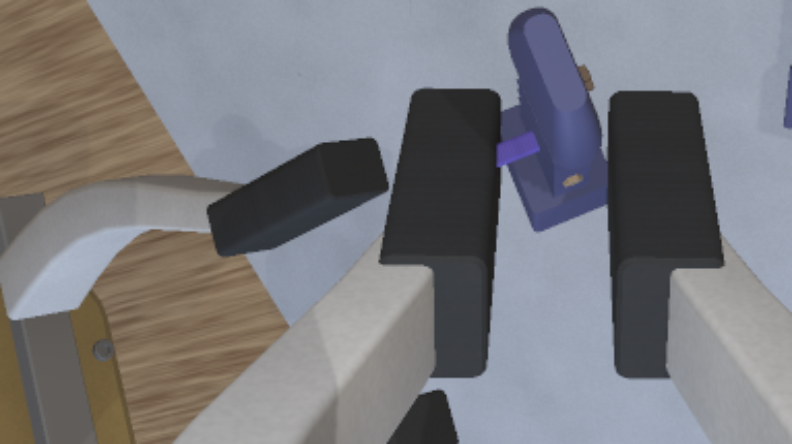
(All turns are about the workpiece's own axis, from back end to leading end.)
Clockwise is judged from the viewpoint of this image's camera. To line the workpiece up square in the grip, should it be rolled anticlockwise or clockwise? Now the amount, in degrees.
23.0° clockwise
